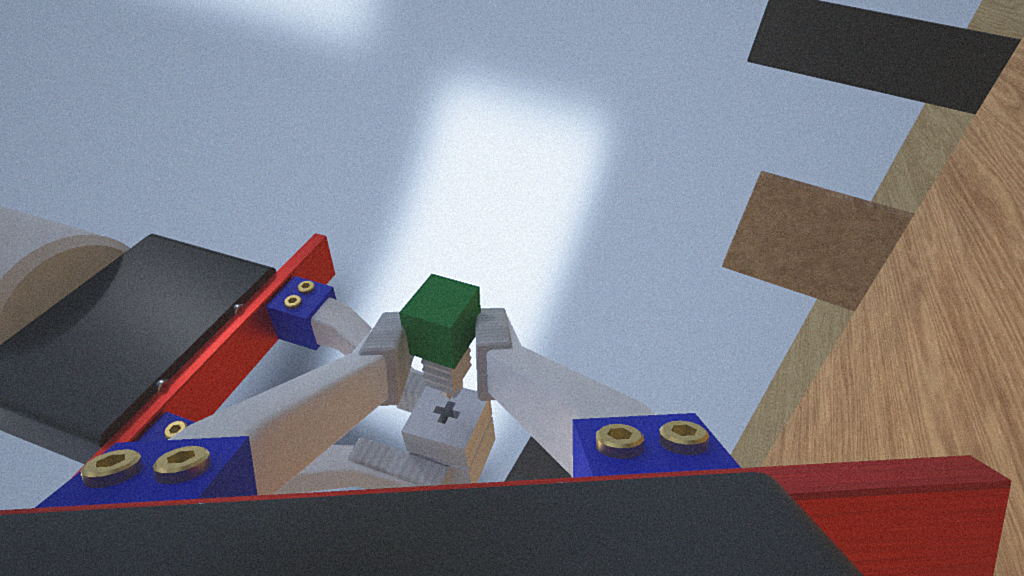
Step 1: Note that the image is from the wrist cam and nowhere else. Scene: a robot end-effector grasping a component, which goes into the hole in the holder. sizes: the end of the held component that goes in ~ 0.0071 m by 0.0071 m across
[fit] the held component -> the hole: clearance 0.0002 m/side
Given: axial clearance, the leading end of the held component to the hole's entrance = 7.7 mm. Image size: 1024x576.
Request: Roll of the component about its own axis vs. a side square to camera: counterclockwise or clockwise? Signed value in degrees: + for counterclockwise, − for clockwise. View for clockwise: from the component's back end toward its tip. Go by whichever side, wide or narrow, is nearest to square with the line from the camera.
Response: -32
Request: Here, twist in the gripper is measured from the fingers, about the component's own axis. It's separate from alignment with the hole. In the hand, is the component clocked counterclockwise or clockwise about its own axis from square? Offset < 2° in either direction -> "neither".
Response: Clockwise
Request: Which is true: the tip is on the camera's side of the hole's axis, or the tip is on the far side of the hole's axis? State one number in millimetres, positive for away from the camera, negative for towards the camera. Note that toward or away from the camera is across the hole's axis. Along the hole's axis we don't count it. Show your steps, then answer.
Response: Tip at [450, 395], hole at [446, 412]
Gap along the axis ≈ 7.7 mm
Pushed straight in, it lands at [454, 412]
Its miss has a component of 2.3 px towards the camera
Scale that way ≈ 2.92 px/mm
Offset = 2.3 / 2.92 = 0.8 mm
So: -0.8
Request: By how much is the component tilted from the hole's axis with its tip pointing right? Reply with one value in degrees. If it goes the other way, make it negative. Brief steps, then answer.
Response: Tip at [450, 395]
30 mm back along its center line: [442, 314]
If it were straight, that would be at [435, 315]
The difference has a component of 7.0 px right
At about 4.31 px/mm, that's 7.0 / 4.31 = 1.6 mm
Its back end leans asin(1.6 / 30) = 3° that way, so its tip points left
So: -3
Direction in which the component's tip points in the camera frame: [0.00, 0.76, 0.65]
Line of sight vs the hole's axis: 37°
